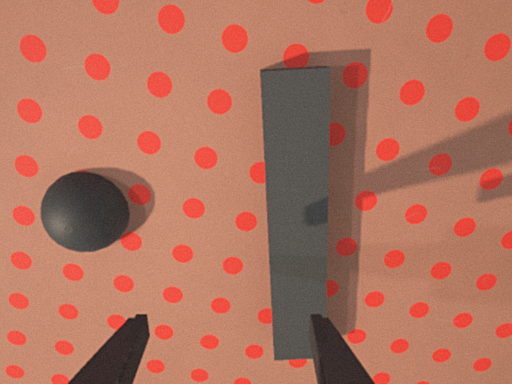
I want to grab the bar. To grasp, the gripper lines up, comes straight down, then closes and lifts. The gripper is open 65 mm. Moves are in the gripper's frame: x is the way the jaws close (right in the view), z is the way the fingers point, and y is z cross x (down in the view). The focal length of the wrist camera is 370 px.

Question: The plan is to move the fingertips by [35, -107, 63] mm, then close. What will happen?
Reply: The fingers miss it, and close on air.

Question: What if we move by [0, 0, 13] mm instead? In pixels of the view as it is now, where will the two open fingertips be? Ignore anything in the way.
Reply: [156, 304] and [305, 304]

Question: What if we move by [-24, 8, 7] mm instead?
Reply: [98, 327] and [249, 327]

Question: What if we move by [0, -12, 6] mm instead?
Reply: [149, 292] and [308, 292]

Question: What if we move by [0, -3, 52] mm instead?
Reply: [174, 251] and [295, 251]

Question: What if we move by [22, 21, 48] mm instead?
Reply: [216, 293] and [335, 293]

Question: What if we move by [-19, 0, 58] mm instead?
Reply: [142, 250] and [260, 250]

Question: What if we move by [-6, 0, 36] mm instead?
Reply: [156, 273] and [287, 274]
